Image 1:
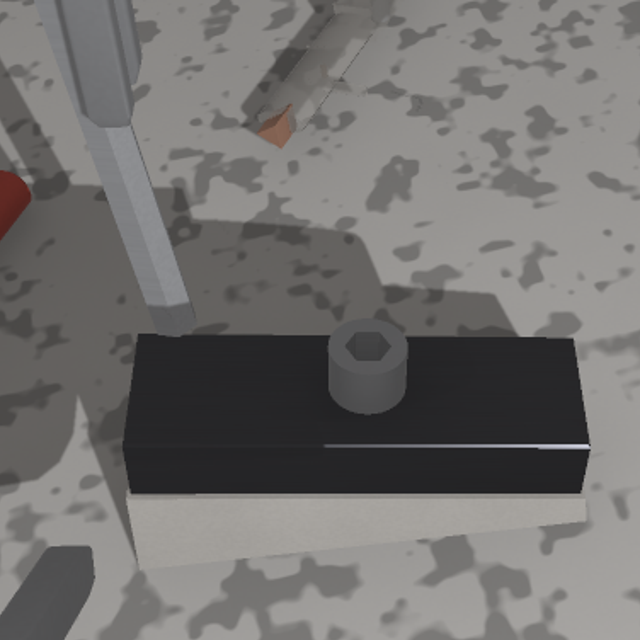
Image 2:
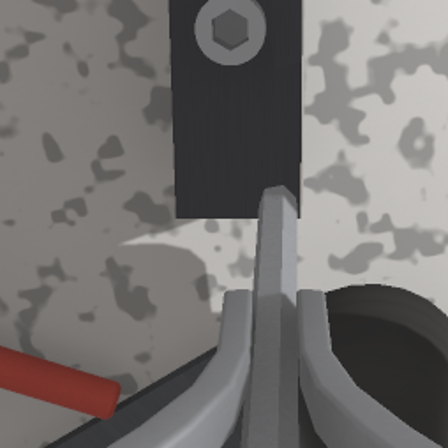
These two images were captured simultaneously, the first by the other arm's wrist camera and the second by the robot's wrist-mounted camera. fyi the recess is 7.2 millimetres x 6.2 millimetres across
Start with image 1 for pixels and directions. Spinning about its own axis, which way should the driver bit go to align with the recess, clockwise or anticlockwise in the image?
It should go anticlockwise.
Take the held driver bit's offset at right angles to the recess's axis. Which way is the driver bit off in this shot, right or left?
It's off to the left.
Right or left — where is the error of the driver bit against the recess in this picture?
Left
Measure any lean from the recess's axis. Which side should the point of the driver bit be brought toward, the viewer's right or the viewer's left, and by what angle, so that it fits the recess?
The viewer's left, 9°
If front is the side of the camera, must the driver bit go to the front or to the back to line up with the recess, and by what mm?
To the back, 6.6 mm.
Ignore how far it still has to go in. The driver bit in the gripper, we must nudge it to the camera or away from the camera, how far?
Away from the camera, 6.6 mm.
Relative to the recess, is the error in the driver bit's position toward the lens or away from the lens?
Toward the lens
